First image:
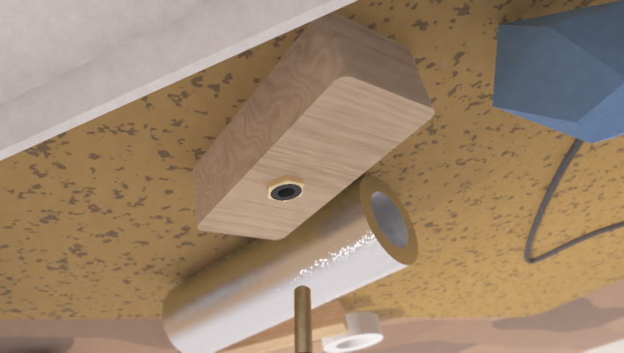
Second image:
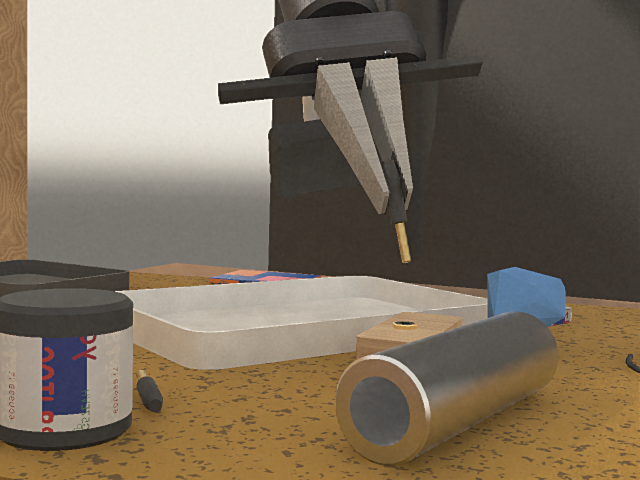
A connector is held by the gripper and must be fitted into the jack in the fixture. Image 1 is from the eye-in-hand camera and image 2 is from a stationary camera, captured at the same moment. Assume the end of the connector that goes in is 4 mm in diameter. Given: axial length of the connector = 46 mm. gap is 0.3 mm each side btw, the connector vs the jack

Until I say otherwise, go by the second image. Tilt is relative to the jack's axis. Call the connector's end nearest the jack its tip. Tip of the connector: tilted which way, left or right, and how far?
13° to the right

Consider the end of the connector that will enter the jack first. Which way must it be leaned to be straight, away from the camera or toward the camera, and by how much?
Away from the camera, 12°

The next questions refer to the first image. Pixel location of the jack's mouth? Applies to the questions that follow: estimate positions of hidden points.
(286, 192)

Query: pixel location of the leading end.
(302, 288)

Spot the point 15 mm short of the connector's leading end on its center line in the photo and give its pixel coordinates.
(303, 347)

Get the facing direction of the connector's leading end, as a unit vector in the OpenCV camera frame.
[-0.03, -0.69, 0.73]

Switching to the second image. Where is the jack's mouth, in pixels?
(404, 323)

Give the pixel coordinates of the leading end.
(406, 262)

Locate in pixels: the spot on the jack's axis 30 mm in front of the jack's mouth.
(407, 255)

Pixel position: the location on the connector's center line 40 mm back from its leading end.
(390, 174)

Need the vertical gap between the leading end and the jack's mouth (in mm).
26.8 mm

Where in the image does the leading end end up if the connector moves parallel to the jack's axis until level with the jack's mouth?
(404, 323)

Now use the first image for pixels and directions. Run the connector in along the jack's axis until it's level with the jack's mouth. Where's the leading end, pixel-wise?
(285, 193)

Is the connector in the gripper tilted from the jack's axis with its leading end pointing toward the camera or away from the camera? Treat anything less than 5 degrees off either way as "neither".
Away

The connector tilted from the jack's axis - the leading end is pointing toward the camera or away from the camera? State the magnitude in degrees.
Away, 15 degrees
